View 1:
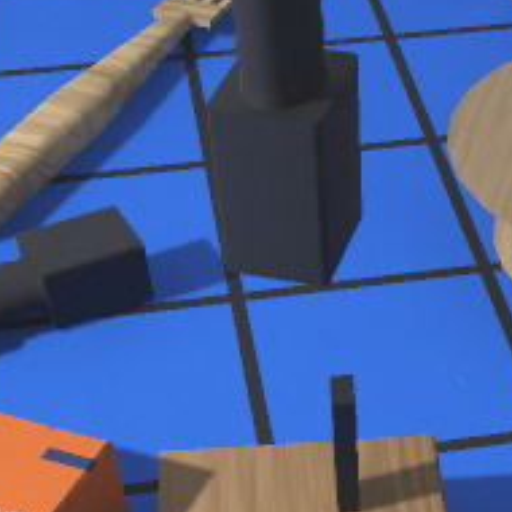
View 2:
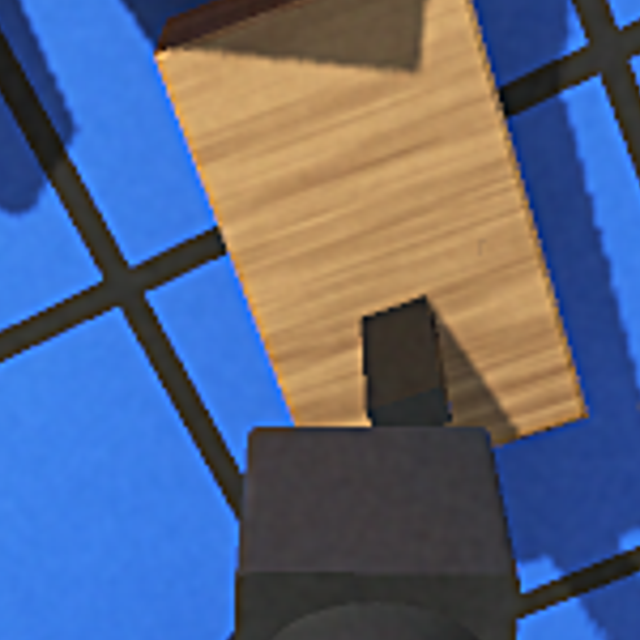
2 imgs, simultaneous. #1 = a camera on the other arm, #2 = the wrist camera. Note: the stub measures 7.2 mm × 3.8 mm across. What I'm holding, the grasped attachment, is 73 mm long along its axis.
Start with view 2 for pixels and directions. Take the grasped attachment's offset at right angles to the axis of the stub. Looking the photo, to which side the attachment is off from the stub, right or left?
Left

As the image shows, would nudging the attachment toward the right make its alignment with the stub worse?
No

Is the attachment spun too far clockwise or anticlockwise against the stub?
clockwise

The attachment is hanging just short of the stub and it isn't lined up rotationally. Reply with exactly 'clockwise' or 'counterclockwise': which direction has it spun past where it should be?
clockwise

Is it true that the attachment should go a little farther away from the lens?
Yes

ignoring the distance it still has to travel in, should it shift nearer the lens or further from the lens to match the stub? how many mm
further from the lens, 5 mm
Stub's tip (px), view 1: (342, 389)
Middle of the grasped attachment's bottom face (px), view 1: (295, 243)
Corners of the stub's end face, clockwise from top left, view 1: (329, 375), (352, 374), (355, 403), (332, 405)
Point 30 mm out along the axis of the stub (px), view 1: (334, 222)
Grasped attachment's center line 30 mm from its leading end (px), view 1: (279, 26)
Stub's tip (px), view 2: (409, 416)
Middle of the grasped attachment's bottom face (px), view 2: (366, 513)
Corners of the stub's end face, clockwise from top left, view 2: (365, 410), (440, 386), (452, 422), (378, 446)
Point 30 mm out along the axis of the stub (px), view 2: (425, 570)
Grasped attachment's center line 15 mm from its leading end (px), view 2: (371, 610)
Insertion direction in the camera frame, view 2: [0.03, -0.55, 0.83]
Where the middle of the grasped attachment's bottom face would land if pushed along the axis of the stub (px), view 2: (359, 371)
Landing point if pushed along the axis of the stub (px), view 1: (308, 403)

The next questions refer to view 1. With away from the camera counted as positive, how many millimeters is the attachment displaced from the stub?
-3 mm

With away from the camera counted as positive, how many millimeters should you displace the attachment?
3 mm
